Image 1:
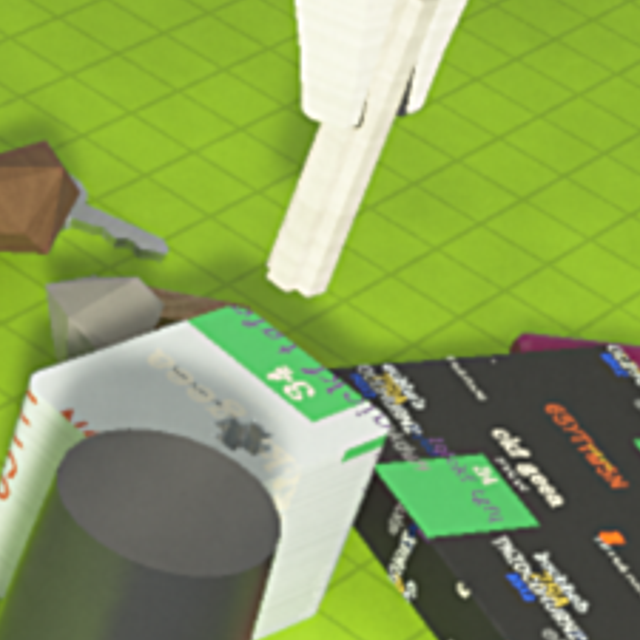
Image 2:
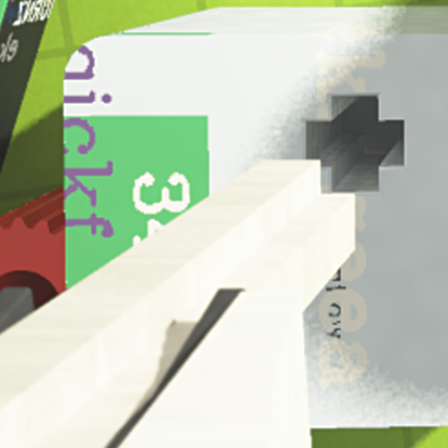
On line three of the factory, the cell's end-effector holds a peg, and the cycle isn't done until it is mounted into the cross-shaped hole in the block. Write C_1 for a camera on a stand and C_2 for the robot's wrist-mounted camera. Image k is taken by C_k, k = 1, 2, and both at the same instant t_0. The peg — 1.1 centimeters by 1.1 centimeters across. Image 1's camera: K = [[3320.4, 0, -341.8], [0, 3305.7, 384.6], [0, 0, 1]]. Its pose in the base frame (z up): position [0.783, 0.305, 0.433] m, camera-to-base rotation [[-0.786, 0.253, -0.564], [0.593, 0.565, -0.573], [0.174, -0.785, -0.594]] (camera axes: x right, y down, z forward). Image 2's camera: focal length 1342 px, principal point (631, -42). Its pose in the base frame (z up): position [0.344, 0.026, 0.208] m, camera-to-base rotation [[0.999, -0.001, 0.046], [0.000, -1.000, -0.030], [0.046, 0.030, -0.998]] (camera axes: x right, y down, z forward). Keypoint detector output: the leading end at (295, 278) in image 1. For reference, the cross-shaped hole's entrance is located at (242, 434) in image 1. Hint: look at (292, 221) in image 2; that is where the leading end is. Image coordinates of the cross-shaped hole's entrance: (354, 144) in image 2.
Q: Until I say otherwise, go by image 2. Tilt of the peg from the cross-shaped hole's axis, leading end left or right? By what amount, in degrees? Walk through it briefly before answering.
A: Leading end at (292, 221)
30 mm back along its center line: (177, 324)
If it were straight, that would be at (198, 323)
The difference has a component of 21.1 px left
At about 15.26 px/mm, that's 21.1 / 15.26 = 1.4 mm
Its back end leans asin(1.4 / 30) = 3° that way, so its leading end points right
Answer: right, 3°
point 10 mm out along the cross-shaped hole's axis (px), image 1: (256, 395)
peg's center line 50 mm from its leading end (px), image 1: (381, 58)
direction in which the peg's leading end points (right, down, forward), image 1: [-0.21, 0.80, 0.57]
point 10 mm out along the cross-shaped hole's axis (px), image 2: (340, 159)
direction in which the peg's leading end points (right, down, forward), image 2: [0.00, -0.03, 1.00]
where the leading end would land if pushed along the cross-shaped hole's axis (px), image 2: (360, 146)
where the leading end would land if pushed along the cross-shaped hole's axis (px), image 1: (239, 435)
